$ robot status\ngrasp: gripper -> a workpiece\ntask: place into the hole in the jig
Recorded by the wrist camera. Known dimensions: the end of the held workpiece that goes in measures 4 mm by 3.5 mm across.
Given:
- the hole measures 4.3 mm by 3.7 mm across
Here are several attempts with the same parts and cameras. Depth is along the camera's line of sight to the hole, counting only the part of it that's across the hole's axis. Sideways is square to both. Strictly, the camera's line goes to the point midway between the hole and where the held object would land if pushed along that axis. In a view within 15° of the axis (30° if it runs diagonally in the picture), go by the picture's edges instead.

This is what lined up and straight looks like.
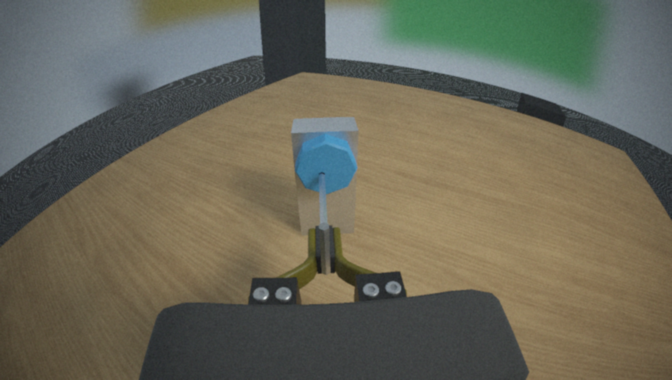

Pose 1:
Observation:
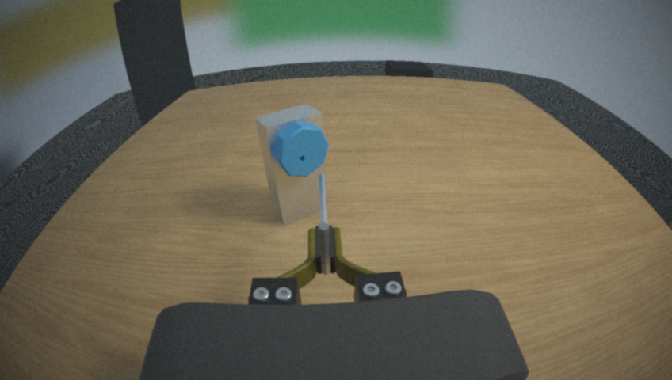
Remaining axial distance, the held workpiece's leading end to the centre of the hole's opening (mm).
23.9 mm

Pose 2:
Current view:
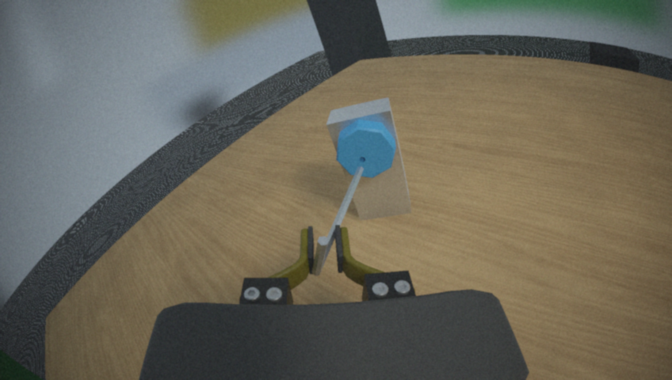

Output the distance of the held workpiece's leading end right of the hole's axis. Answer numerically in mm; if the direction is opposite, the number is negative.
-0.7

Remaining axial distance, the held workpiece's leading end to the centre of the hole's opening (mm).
12.0 mm

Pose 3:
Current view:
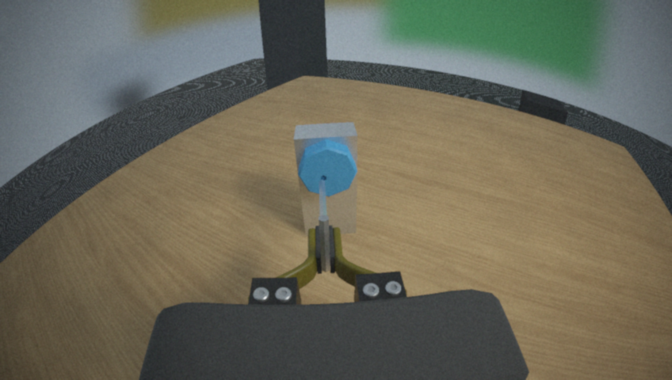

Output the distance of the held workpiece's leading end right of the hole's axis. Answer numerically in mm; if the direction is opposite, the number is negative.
-1.2

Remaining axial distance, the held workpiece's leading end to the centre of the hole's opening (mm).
8.6 mm

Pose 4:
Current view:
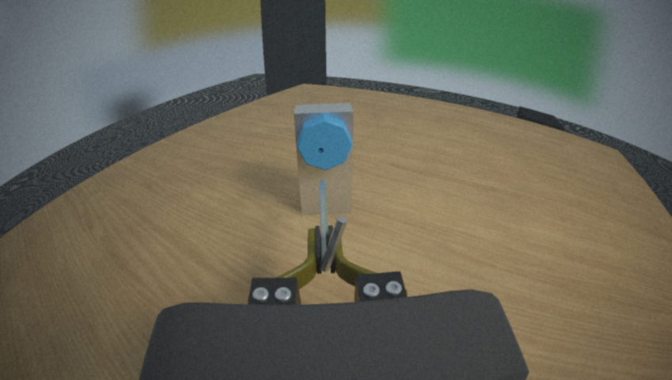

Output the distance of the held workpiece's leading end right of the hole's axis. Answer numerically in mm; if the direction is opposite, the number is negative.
0.4

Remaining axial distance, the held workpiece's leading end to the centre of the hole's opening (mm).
25.5 mm

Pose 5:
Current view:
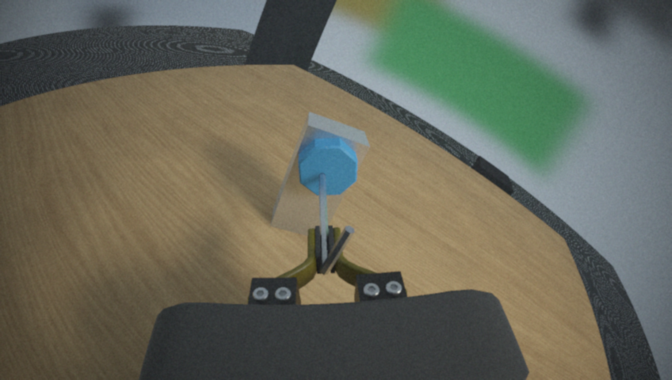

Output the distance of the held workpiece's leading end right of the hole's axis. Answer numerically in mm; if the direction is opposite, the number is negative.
0.0

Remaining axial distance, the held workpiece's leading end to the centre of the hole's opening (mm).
0.4 mm

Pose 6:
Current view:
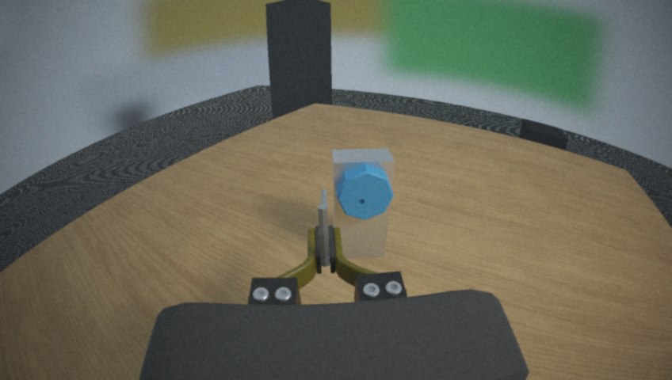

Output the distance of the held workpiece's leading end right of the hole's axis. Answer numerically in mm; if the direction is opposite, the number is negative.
-22.7

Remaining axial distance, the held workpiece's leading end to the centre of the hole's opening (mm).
3.6 mm

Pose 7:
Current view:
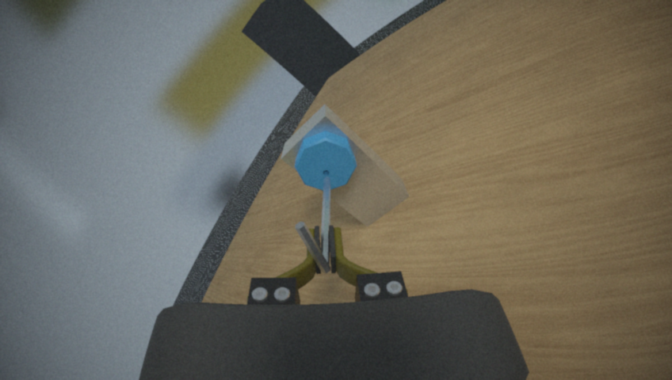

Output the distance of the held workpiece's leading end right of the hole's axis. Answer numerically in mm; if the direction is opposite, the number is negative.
0.5

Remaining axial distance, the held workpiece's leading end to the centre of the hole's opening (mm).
3.8 mm
